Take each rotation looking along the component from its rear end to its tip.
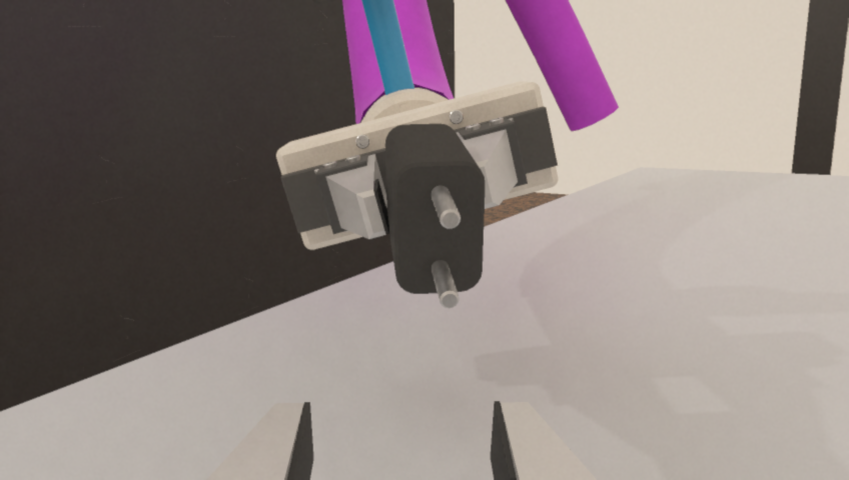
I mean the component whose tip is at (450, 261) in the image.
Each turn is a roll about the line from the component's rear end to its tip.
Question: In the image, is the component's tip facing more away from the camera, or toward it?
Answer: Toward
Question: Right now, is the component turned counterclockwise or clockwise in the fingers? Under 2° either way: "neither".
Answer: Counterclockwise
